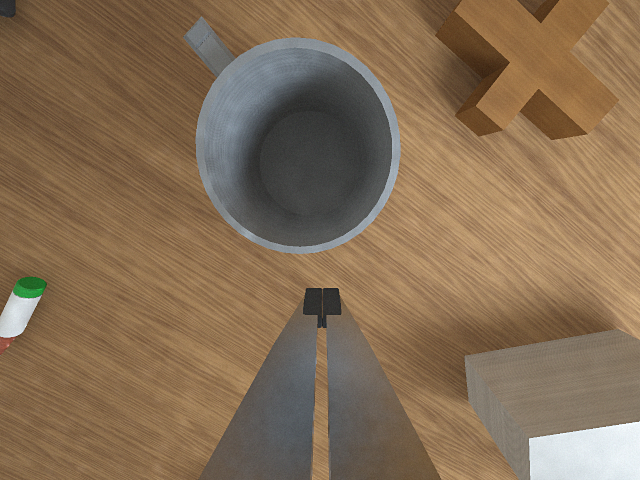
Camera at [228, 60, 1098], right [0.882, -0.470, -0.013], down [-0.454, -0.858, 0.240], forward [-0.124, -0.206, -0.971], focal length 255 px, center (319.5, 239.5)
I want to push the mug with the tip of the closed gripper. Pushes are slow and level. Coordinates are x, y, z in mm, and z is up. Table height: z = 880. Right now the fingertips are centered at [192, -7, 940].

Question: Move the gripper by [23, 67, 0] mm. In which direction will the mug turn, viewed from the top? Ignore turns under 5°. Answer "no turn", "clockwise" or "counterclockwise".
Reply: no turn

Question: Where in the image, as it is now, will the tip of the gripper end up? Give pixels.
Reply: [303, 187]

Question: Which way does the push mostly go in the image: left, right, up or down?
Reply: up

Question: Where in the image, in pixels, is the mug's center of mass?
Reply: [300, 155]

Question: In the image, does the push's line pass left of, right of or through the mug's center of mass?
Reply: Through it
